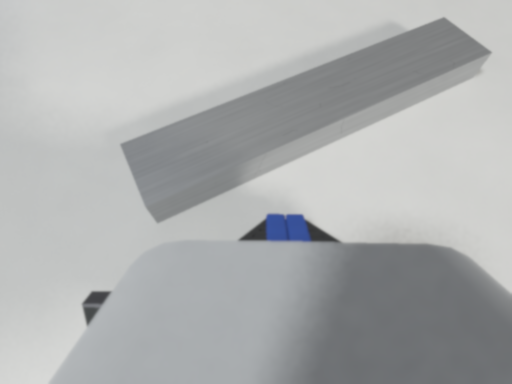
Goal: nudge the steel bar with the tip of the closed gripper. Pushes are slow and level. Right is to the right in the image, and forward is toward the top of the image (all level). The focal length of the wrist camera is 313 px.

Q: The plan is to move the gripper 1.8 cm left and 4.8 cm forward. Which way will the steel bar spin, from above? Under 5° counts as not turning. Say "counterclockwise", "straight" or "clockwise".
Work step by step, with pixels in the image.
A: The push goes from (284, 228) to (242, 134).
In the image, it goes mostly up.
The center of mass is at (319, 106).
The push's line passes left of the center of mass.
Pushing up, left of the center of mass, turns it clockwise.
Answer: clockwise

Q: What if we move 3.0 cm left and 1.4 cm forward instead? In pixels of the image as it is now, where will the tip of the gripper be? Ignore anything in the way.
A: (213, 197)
